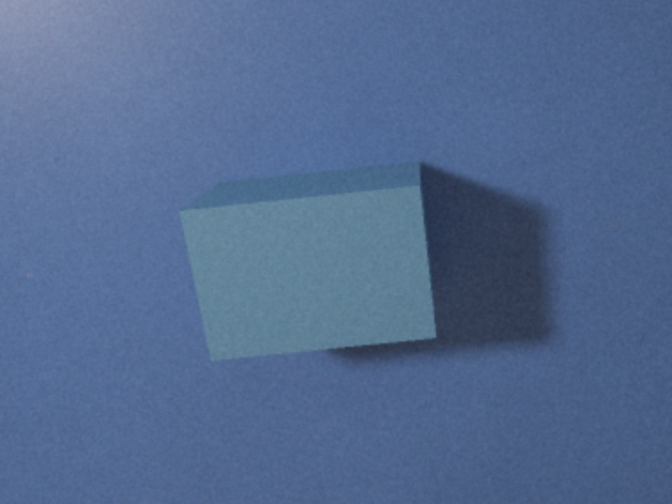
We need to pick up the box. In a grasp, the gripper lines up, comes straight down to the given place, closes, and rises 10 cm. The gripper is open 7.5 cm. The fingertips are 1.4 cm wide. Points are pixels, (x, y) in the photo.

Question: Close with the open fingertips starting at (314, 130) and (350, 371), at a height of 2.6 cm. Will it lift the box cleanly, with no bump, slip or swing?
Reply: Yes.
